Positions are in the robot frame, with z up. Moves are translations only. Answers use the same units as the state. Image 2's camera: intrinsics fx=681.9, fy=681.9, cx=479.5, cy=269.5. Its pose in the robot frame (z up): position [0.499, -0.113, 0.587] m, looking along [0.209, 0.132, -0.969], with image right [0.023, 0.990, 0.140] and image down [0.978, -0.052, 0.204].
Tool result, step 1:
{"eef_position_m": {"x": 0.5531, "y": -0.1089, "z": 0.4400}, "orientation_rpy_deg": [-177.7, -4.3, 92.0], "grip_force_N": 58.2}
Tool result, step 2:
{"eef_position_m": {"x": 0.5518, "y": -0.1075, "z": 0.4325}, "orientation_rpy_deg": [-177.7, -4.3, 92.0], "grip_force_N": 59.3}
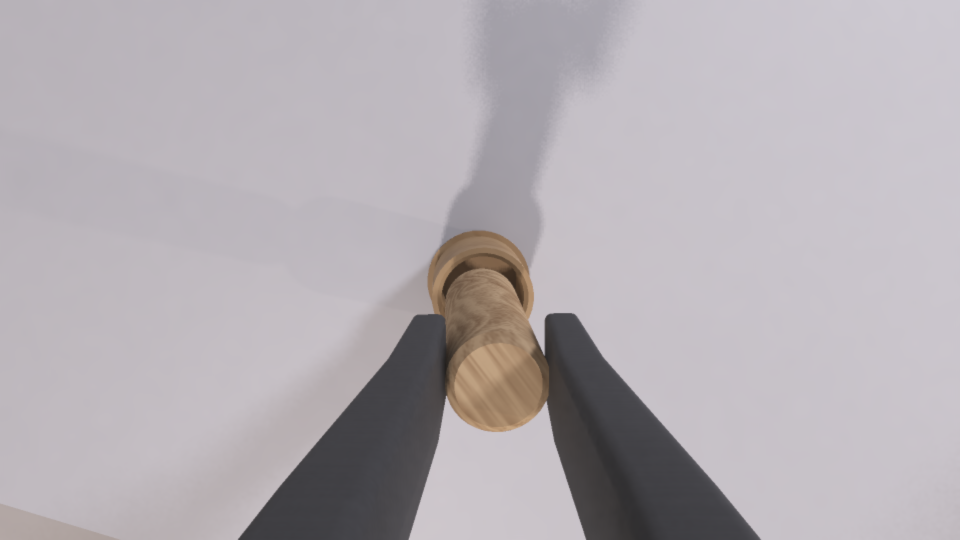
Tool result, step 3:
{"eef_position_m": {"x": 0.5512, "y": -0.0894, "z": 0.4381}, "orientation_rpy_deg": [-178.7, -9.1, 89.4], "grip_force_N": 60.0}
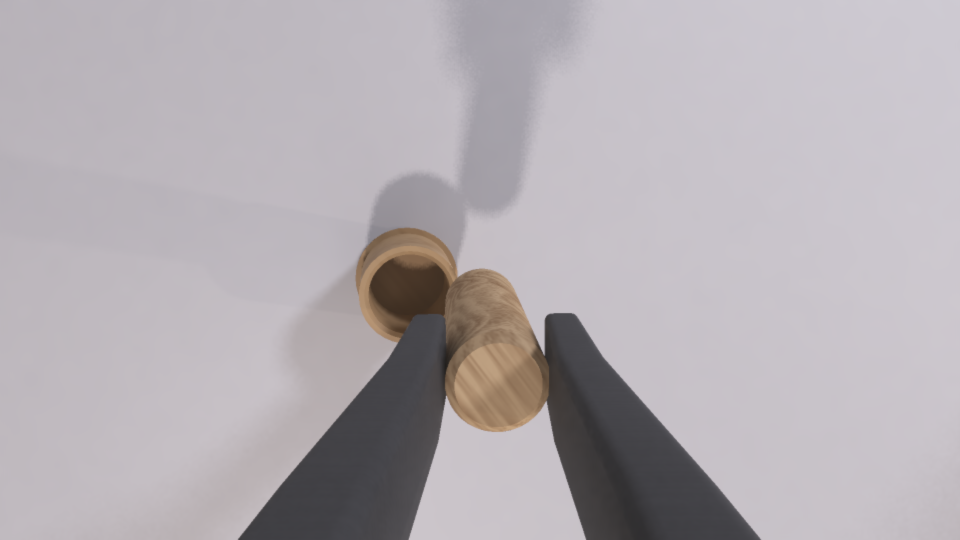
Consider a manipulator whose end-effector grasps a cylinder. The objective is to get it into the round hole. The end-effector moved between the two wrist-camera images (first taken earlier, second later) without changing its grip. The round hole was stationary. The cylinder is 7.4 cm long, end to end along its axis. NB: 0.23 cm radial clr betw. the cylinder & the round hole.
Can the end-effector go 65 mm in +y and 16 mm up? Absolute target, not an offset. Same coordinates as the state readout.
{"x": 0.5512, "y": -0.0244, "z": 0.4541}
